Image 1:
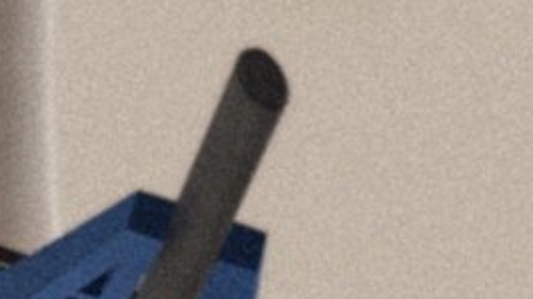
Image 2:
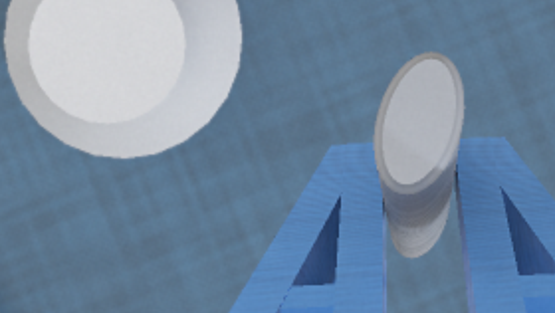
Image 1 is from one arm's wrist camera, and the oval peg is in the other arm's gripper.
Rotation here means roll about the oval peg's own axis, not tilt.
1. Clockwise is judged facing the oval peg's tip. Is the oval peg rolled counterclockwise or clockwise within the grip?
Counterclockwise
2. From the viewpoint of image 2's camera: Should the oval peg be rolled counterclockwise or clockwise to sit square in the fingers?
Counterclockwise
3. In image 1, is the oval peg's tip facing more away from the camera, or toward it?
Toward
